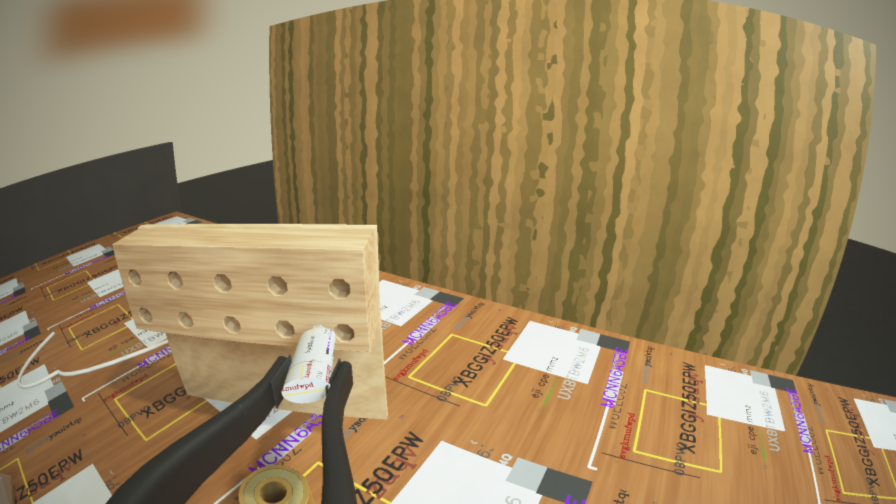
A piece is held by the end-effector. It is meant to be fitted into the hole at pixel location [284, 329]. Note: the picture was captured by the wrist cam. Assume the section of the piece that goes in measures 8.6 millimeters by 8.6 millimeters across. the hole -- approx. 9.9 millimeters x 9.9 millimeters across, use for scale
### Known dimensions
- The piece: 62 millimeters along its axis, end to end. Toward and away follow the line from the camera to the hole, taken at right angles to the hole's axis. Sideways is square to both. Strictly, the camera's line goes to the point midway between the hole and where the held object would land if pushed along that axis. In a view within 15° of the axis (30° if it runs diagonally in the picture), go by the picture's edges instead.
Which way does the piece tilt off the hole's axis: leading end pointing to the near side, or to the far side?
far side

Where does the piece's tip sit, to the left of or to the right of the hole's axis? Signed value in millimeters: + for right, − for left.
15.7

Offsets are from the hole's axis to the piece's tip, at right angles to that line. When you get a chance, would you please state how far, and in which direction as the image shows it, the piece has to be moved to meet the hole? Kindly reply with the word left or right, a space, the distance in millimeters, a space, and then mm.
left 15.7 mm

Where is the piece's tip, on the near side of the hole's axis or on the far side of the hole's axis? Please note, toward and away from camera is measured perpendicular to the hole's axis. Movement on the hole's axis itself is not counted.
near side

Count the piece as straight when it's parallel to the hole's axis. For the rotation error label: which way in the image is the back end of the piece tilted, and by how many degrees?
Right, 3°

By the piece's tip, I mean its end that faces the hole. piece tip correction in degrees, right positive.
3
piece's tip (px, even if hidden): (318, 333)
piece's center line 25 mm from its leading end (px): (314, 352)
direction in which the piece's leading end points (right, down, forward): [-0.22, -0.16, 0.96]
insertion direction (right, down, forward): [0.00, -0.39, 0.92]
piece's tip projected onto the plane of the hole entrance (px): (320, 329)
